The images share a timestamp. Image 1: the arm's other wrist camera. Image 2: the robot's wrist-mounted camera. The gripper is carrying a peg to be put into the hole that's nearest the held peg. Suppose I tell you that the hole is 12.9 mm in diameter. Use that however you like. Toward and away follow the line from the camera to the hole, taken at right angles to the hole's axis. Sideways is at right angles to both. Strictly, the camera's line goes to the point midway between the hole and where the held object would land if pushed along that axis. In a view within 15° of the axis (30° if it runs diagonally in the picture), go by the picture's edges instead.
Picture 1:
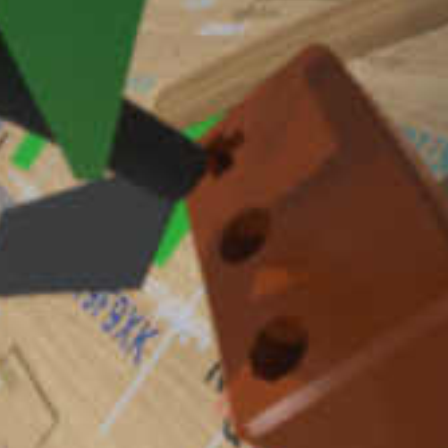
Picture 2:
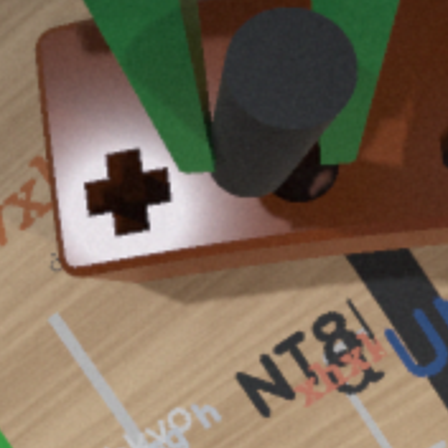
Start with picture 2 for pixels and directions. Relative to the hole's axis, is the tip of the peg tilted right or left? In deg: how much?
left, 12.4°

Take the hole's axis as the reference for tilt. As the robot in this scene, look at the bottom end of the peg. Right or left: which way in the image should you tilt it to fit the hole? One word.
right

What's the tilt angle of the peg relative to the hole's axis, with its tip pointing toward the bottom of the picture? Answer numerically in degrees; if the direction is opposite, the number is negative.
0.5

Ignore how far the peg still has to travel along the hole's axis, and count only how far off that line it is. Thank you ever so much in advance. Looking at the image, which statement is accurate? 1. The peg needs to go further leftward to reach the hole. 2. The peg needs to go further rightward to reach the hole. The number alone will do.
2

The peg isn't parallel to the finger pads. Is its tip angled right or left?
left

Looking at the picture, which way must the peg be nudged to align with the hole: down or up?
Up
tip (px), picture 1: [180, 171]
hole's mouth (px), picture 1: [244, 234]
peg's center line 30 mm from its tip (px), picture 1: [49, 98]
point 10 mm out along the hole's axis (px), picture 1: [208, 205]
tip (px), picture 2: [249, 156]
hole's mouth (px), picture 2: [299, 165]
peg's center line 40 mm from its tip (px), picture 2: [280, 91]
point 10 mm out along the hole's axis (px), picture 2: [293, 154]
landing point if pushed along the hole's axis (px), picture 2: [262, 172]
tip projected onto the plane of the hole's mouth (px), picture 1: [237, 216]

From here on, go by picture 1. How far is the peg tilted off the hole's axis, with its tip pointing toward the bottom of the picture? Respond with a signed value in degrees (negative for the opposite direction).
-5.3

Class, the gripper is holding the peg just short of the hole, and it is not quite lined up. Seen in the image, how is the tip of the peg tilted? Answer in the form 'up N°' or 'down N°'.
up 5.3°
